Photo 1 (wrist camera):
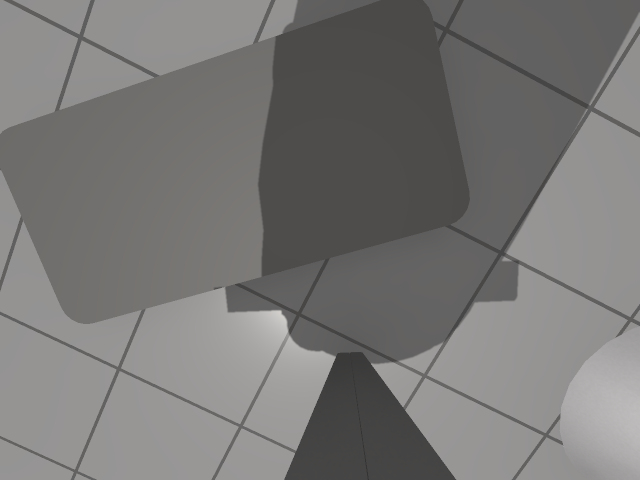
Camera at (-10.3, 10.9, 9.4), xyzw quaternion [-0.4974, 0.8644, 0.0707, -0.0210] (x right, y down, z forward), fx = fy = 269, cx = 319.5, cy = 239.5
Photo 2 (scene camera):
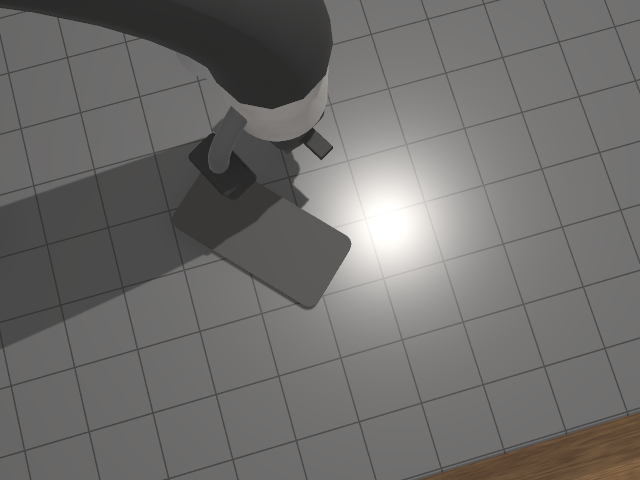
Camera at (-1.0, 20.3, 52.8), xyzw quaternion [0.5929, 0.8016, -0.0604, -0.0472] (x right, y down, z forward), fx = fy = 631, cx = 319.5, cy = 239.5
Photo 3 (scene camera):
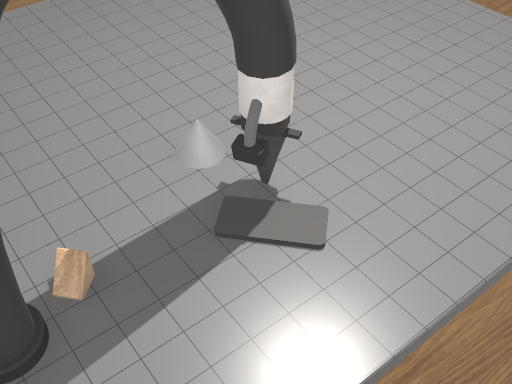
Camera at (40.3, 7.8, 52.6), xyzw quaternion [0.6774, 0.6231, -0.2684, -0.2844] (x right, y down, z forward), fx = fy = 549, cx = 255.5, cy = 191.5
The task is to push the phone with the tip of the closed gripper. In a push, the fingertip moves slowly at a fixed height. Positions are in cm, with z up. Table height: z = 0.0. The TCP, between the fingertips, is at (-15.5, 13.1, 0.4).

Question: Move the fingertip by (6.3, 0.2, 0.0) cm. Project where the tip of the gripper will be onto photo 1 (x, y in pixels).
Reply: (254, 209)

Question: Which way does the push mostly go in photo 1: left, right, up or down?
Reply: up

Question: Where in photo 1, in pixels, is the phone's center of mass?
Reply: (233, 177)

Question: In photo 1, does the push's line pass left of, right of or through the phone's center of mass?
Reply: Through it

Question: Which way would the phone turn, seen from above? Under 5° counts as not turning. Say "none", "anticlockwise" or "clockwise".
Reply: none
